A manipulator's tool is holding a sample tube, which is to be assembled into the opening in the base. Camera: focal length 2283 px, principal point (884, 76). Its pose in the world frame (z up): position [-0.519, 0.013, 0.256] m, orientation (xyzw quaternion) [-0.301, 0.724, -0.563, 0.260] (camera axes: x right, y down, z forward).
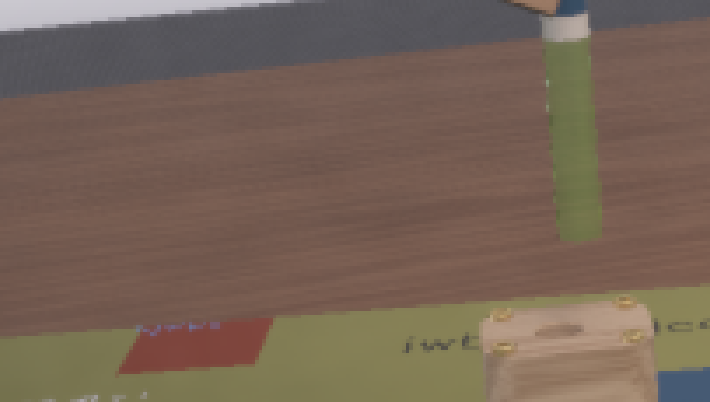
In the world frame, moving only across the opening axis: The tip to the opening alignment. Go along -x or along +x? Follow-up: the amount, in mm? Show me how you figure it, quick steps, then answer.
Move right ≈ -7.3 mm, along [-0.56, -0.83, 0.00]
Move to the far side ≈ -1.8 mm, along [0.83, -0.56, 0.00]
x: -7.3 × -0.56 + -1.8 × 0.83 = 2.6 mm
So: +x, 2.6 mm
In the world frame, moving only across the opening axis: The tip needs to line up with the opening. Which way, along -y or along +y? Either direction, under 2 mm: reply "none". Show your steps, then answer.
Move right ≈ -7.3 mm, along [-0.56, -0.83, 0.00]
Move to the far side ≈ -1.8 mm, along [0.83, -0.56, 0.00]
y: -7.3 × -0.83 + -1.8 × -0.56 = 7.1 mm
So: +y
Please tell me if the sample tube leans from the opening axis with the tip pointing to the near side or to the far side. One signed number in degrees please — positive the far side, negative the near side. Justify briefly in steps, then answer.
If it were straight, the sample tube would be seen about 73° from end-on
It's seen about 73° from end-on
Its tail end leans 73 - 73 = 0°
So: 0
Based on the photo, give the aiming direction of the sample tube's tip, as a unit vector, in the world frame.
[0.00, 0.00, -1.00]
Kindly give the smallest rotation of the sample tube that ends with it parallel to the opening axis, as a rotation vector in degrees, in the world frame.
[0, 0, 0]
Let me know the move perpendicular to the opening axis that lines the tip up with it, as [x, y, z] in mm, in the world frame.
[2.6, 7.1, 0.0]
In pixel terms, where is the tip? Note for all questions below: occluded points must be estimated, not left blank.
(580, 236)
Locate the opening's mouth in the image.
(558, 329)
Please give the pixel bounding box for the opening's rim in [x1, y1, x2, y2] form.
[534, 321, 581, 337]
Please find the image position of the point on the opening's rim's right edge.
(581, 327)
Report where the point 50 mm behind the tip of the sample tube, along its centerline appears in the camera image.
(566, 45)
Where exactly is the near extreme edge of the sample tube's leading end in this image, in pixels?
(580, 241)
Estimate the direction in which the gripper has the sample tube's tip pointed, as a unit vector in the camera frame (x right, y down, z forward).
[0.04, 0.97, 0.23]
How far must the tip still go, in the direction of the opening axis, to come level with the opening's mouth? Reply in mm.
23.9 mm
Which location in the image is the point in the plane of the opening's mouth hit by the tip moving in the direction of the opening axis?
(586, 324)
